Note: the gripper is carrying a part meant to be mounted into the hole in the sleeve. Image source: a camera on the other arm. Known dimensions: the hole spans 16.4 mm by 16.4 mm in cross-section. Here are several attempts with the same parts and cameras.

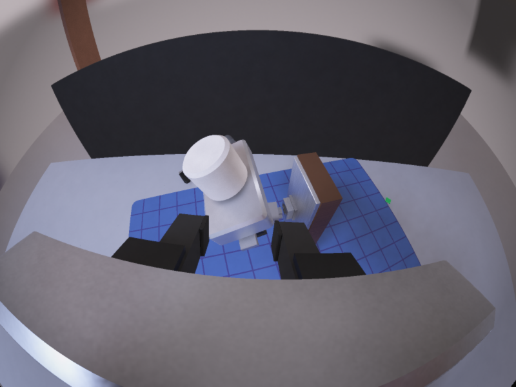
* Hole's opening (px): [284, 209]
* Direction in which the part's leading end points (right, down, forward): [0.99, -0.11, 0.07]

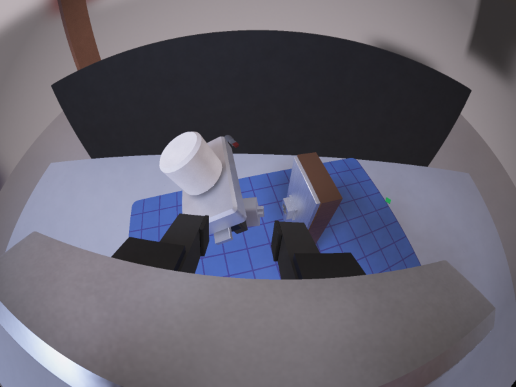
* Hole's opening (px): [284, 209]
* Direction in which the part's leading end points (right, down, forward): [0.99, -0.10, -0.13]

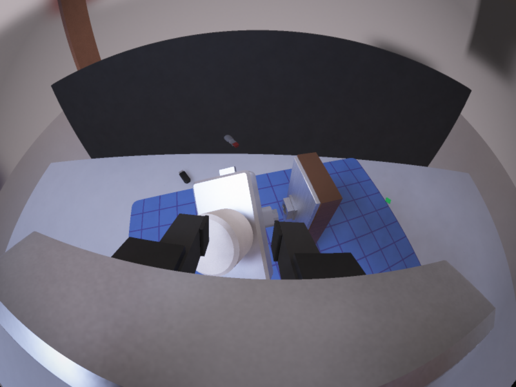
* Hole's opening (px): [284, 209]
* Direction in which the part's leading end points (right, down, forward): [0.98, -0.20, 0.00]

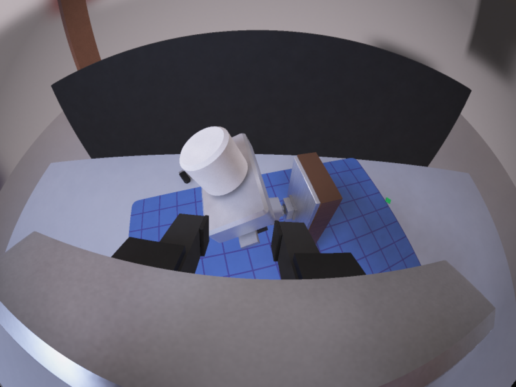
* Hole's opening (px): [284, 209]
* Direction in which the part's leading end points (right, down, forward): [0.97, -0.08, 0.25]

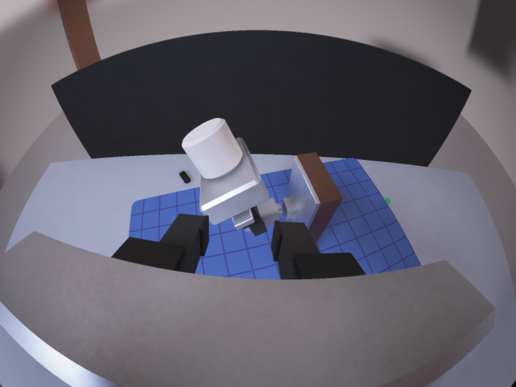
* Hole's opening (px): [284, 209]
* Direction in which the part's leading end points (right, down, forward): [0.96, -0.26, 0.12]

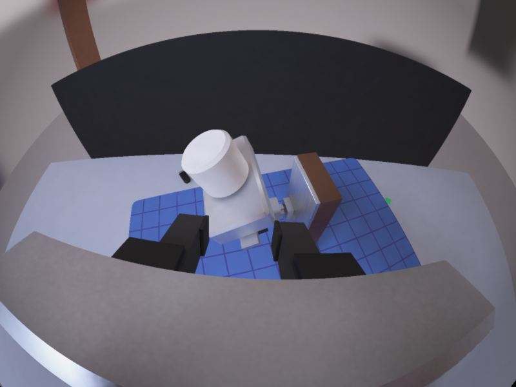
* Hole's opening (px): [284, 209]
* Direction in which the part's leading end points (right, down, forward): [0.98, -0.18, 0.13]

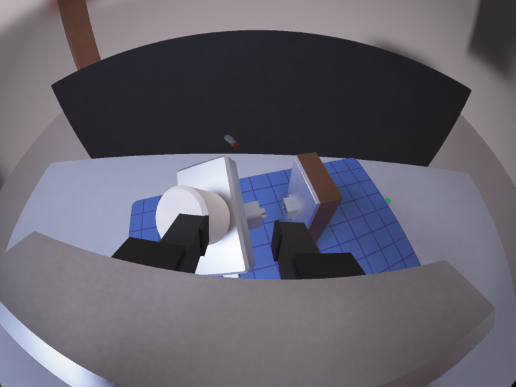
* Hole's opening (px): [284, 209]
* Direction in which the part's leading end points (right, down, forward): [0.97, -0.18, 0.13]

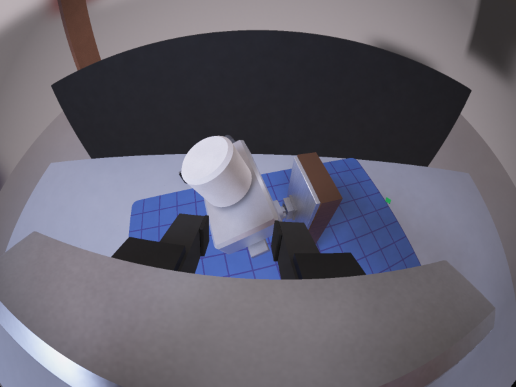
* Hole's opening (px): [284, 209]
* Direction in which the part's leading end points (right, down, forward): [0.95, -0.25, 0.18]
